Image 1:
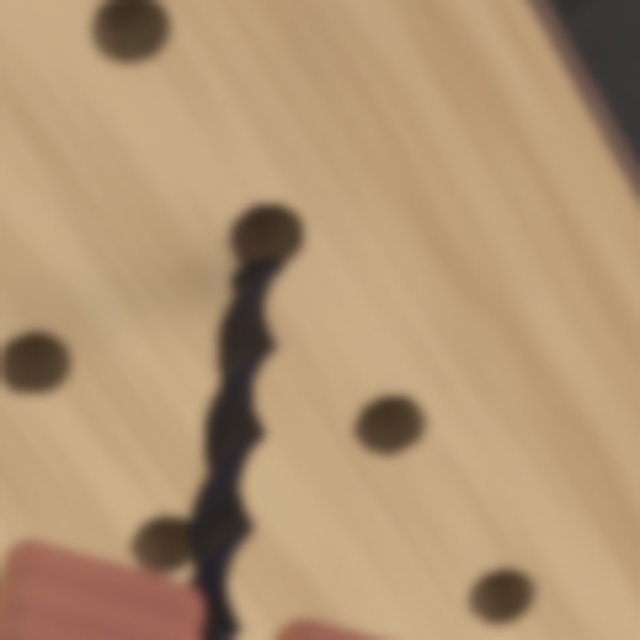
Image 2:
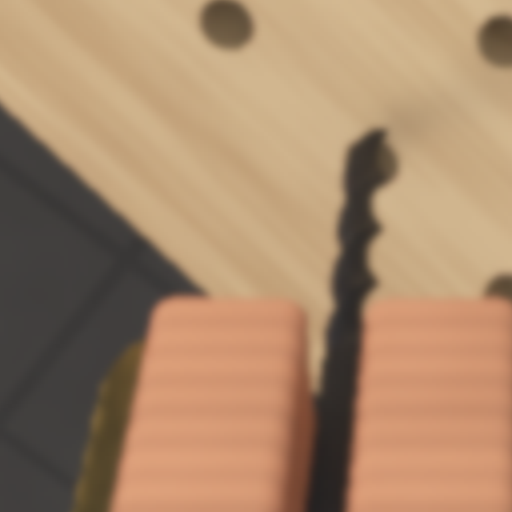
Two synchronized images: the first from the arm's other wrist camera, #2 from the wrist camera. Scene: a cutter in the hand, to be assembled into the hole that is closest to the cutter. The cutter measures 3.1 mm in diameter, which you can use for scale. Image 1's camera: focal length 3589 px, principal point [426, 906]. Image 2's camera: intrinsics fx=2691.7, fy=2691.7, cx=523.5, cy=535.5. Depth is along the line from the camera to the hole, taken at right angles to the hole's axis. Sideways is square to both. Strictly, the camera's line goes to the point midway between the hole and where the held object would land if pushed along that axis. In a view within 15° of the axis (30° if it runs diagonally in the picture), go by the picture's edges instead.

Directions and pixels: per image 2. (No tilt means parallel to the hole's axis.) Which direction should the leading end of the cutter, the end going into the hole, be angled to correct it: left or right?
right
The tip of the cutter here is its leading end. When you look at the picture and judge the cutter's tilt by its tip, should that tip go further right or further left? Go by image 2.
The tip should go further right.
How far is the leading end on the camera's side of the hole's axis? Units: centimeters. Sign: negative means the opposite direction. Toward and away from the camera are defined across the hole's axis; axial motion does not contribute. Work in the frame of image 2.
+0.2
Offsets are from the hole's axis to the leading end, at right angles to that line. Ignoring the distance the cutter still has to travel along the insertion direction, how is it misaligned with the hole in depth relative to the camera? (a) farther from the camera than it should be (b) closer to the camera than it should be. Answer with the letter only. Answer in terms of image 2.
b
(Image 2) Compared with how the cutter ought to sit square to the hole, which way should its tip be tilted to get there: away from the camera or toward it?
Toward it
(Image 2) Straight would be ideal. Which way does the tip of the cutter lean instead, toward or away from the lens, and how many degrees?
Away from the lens, 8°
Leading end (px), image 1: [257, 272]
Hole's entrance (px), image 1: [267, 237]
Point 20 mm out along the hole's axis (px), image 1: [328, 463]
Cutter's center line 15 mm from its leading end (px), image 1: [234, 435]
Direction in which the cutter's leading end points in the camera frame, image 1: [0.04, -0.65, 0.76]
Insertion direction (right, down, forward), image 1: [-0.18, -0.66, 0.73]
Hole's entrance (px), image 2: [371, 164]
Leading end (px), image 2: [368, 141]
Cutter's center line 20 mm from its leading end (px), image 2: [356, 268]
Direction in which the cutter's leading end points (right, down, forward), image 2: [-0.01, -0.52, 0.85]
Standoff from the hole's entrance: 0.0 cm
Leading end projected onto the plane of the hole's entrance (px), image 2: [370, 139]
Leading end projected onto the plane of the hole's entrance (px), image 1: [256, 268]
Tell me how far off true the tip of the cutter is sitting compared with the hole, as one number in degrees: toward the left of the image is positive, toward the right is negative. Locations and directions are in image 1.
-12°
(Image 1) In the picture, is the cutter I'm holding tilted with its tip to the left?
No
